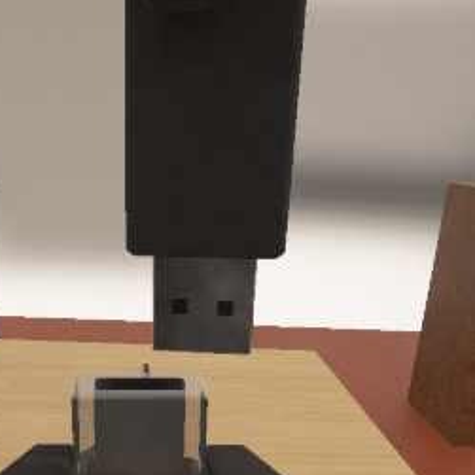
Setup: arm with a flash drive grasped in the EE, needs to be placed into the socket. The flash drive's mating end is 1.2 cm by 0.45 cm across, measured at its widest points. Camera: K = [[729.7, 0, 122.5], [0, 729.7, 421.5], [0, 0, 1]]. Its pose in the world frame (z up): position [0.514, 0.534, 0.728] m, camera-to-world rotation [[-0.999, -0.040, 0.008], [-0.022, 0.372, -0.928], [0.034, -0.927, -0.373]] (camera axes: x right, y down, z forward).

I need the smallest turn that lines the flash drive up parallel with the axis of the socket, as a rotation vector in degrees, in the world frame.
[2, 0, 0]
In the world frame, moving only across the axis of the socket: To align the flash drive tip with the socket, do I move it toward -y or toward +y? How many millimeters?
10 mm -y
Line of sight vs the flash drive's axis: 72.0°
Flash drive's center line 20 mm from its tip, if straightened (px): (207, 177)
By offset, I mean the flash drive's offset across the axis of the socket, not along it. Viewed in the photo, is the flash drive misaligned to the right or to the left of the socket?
Right
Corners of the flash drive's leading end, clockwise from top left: (155, 340), (251, 344), (251, 355), (151, 351)
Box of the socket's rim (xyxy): [93, 377, 186, 390]
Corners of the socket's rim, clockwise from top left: (95, 377), (184, 378), (186, 390), (93, 389)
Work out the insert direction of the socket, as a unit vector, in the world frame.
[-0.04, 0.01, -1.00]
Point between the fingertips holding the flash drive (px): (189, 21)
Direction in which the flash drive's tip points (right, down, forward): [0.01, 0.91, 0.40]
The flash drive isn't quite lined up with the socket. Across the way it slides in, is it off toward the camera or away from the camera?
toward
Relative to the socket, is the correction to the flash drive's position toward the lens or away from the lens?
Away from the lens
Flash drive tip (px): (201, 347)
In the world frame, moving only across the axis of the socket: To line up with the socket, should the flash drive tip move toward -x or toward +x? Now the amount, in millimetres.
8 mm +x
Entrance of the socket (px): (139, 383)
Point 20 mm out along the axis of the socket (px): (139, 238)
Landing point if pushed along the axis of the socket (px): (199, 409)
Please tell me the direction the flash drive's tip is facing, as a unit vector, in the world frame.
[-0.04, -0.03, -1.00]
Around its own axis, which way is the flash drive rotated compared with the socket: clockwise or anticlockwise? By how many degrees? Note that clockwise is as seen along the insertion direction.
7.6° clockwise
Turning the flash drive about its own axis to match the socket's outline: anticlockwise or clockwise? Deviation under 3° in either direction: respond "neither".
Anticlockwise
